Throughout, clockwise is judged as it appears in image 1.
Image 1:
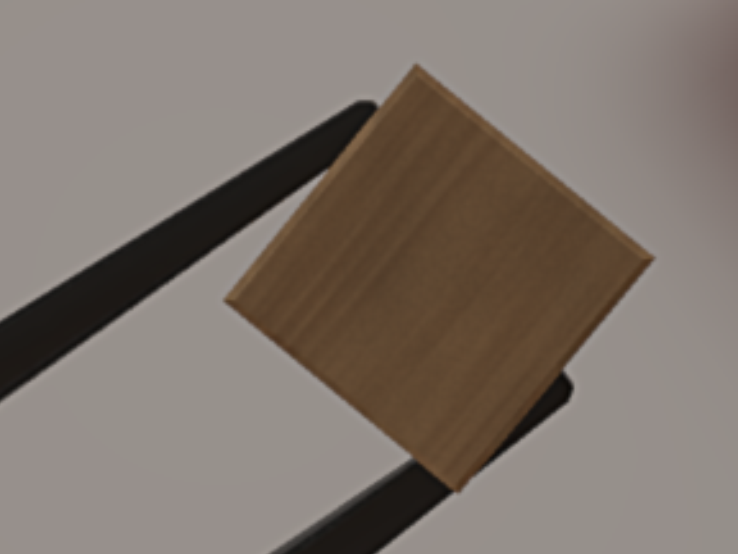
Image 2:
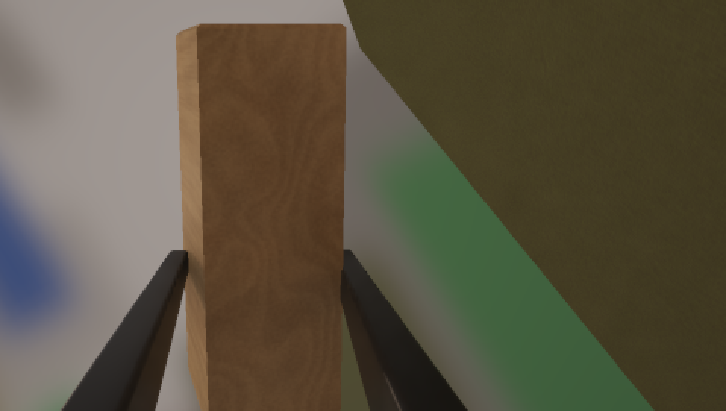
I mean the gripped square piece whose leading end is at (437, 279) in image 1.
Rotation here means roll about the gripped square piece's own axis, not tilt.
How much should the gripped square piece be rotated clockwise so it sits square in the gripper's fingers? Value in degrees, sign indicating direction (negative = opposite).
16
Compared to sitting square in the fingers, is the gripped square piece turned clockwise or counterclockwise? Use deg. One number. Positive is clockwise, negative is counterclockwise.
-16
